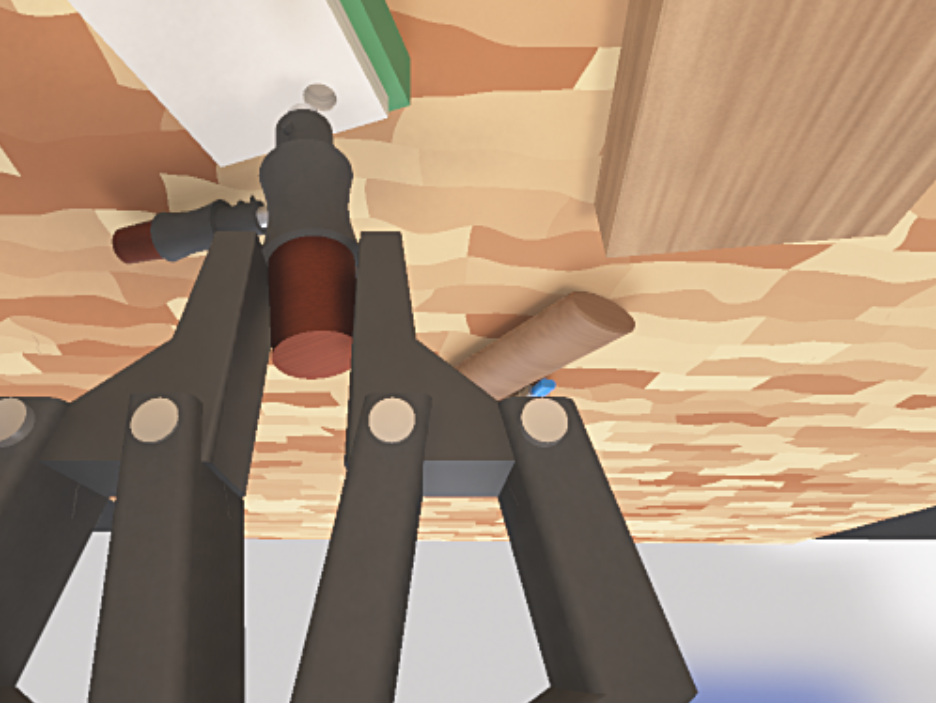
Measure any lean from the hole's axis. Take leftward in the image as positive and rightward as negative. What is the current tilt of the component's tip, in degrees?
7.4°
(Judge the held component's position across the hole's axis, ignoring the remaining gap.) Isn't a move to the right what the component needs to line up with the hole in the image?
Yes
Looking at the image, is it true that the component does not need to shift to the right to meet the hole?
No
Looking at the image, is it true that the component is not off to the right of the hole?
Yes
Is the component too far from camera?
No
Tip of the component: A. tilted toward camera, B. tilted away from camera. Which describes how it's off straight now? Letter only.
B
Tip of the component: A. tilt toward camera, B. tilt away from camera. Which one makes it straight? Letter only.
A
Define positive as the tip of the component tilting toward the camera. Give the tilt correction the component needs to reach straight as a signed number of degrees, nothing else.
8.1
